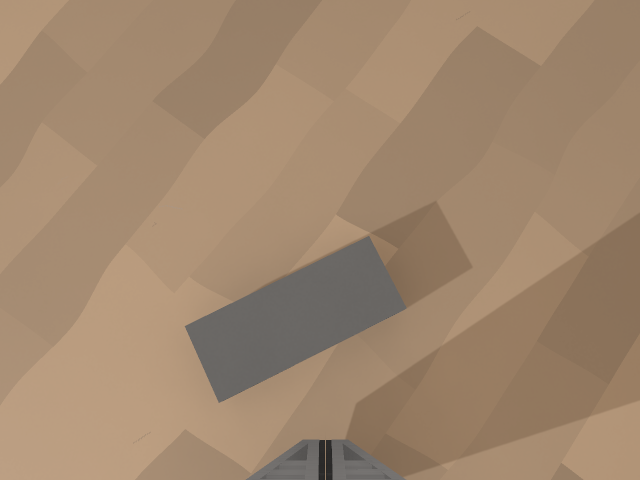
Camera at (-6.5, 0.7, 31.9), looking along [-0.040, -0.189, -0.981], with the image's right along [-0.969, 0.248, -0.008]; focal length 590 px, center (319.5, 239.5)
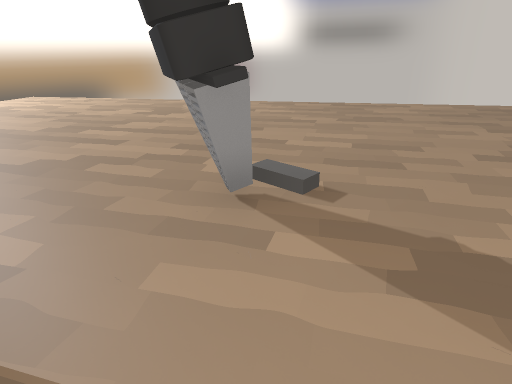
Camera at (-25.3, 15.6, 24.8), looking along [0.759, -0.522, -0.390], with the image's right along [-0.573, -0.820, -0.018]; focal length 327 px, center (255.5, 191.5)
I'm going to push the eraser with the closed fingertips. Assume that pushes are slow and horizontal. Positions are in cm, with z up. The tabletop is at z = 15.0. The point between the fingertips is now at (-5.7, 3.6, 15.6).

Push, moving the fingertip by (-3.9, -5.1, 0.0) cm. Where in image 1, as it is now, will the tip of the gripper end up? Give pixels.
(416, 250)

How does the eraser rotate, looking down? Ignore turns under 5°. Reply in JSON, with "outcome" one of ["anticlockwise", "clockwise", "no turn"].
{"outcome": "anticlockwise"}

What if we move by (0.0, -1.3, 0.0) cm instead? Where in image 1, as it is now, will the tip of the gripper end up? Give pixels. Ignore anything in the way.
(312, 421)

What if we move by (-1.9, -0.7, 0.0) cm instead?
(388, 426)
